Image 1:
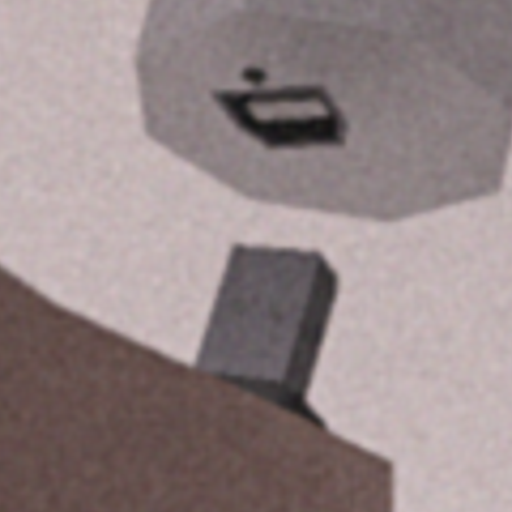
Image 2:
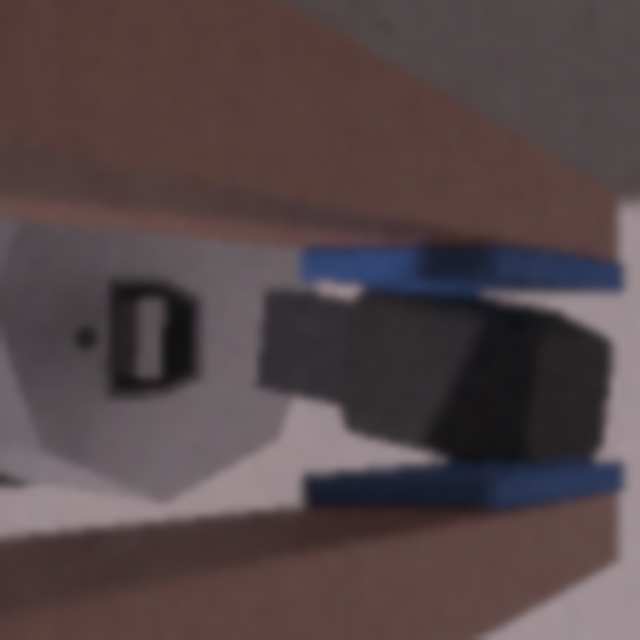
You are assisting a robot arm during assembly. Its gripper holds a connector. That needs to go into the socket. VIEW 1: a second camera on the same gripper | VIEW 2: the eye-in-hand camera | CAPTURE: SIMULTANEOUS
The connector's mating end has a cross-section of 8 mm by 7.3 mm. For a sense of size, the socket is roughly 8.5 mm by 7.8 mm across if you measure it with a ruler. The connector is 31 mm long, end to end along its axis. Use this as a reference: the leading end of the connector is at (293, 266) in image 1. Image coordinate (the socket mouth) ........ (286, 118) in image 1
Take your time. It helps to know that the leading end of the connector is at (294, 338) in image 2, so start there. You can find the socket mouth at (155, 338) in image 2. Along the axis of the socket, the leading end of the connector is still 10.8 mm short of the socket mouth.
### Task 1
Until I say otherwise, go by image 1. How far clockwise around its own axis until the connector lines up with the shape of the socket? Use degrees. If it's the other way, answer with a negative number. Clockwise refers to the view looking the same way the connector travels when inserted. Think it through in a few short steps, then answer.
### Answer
Across its tip, its midline runs from (249, 263) to (337, 270)
Matched to the socket, that would run from (250, 263) to (337, 270)
So it's rolled about 1° clockwise
Answer: -1

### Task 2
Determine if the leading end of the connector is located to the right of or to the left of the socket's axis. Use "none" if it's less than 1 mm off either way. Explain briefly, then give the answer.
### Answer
Tip at (293, 266), socket at (286, 118)
Gap along the axis ≈ 10.8 mm
Pushed straight in, it lands at (316, 153)
Its miss has a component of 36.2 px to the right
Scale that way ≈ 12.12 px/mm
Offset = 36.2 / 12.12 = 3.0 mm
Answer: right

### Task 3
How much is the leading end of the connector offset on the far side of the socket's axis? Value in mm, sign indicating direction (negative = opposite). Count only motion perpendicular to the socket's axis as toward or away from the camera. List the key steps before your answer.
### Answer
Image 1: tip at (293, 266), socket at (286, 118)
Image 2: tip at (294, 338), socket at (155, 338)
Let g be the gap along the axis, d the offset away from image 1's camera, and s the offset to the right in image 1
s ≈ 3.0 mm
In image 1 it looks 11.7 mm out along the axis: 0.87 g + 0.5 d - 0.01 s = 11.7
In image 2 it looks -0.7 mm across the axis (down is positive): 0.42 d - 0.91 s = -0.7
Solving: g = 10.7 mm, d = 4.8 mm
Answer: +4.8
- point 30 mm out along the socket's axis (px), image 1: (215, 459)
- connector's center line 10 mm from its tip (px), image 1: (259, 377)
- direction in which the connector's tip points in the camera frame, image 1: [0.25, -0.93, 0.26]
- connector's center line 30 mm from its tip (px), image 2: (560, 395)
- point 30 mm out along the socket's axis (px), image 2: (402, 353)
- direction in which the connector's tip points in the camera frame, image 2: [-0.77, -0.15, 0.62]
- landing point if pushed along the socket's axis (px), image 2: (212, 333)

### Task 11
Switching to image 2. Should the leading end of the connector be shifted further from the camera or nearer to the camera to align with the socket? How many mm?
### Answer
nearer, 5.7 mm

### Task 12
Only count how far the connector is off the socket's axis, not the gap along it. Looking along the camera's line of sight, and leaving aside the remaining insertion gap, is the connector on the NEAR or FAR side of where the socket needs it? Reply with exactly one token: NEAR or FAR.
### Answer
FAR
